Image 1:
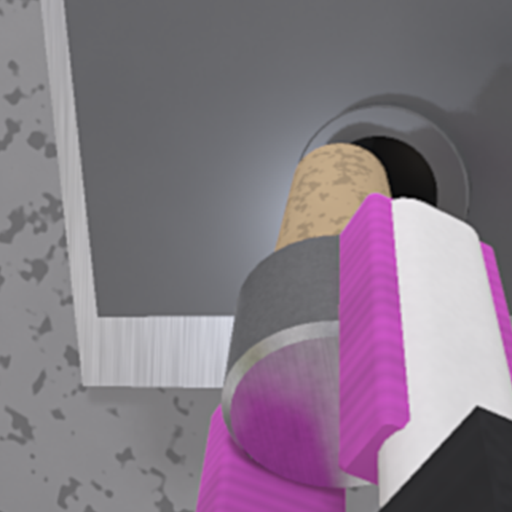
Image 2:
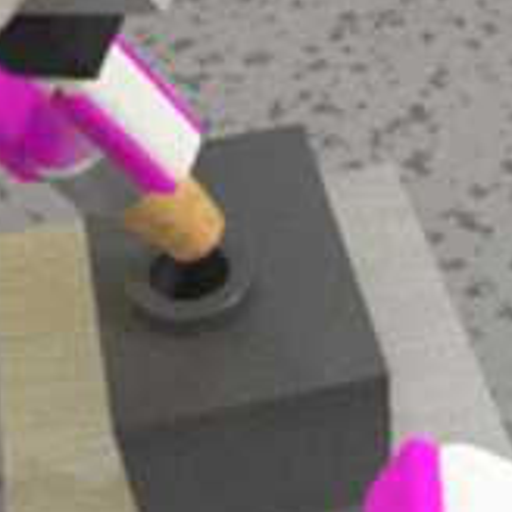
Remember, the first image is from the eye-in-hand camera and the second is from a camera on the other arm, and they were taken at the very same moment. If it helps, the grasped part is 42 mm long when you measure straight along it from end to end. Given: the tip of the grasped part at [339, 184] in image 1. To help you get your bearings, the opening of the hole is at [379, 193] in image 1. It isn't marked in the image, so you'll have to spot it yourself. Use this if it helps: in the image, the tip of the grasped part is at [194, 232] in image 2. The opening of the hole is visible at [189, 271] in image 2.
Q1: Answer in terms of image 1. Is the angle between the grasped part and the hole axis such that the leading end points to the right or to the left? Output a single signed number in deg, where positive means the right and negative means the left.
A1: -11.1

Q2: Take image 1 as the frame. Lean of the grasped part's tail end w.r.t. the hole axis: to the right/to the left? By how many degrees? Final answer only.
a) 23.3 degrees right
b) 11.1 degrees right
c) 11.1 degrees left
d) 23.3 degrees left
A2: b

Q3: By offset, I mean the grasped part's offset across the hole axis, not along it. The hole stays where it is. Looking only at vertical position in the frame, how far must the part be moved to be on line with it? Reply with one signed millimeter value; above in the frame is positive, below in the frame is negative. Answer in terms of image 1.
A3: -2.4 mm

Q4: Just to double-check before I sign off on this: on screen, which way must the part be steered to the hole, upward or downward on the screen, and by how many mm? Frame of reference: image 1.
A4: Downward, 2.4 mm

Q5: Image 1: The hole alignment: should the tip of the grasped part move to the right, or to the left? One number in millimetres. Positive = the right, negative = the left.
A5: +4.5

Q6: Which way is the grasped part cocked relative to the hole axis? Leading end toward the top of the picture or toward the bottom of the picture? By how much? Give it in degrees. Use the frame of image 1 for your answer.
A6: Up, 23.7 degrees
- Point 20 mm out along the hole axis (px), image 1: [352, 221]
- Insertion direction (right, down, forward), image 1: [0.21, -0.12, 0.97]
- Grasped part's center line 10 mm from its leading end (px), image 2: [168, 207]
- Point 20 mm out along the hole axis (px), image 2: [174, 198]
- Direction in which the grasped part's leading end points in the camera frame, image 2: [0.39, 0.39, 0.84]
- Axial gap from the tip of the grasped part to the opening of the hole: 6.6 mm
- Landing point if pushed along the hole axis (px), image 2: [198, 255]
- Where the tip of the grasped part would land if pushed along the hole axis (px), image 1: [349, 176]

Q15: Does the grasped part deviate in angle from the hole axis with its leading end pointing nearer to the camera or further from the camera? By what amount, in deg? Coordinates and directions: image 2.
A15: Further, 10.7 degrees

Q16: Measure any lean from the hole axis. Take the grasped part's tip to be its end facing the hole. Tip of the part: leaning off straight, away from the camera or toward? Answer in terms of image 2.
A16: Away
